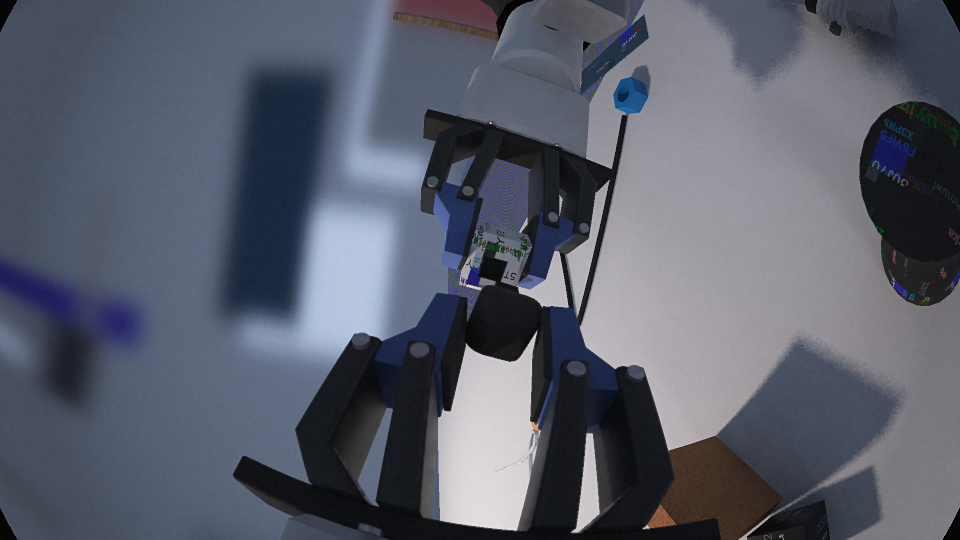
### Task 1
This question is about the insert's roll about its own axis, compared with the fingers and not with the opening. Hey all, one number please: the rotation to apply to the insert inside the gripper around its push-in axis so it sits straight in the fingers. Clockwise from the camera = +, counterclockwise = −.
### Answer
-16°

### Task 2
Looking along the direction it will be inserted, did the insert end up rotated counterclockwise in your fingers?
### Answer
No

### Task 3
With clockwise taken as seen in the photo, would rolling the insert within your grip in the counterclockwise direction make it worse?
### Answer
No

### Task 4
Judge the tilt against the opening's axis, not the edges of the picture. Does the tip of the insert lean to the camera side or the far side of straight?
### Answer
It leans to the camera side, by 9°.

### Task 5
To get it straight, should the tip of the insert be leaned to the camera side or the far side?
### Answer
Lean it 9° to the far side.

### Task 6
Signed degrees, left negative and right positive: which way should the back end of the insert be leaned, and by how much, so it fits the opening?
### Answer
+4°

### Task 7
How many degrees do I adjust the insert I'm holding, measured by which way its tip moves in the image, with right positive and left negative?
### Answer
-4°

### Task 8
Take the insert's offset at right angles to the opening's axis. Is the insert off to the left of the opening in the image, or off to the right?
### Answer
It's off to the right.

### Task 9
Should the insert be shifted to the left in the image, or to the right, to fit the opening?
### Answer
It should be shifted to the left.
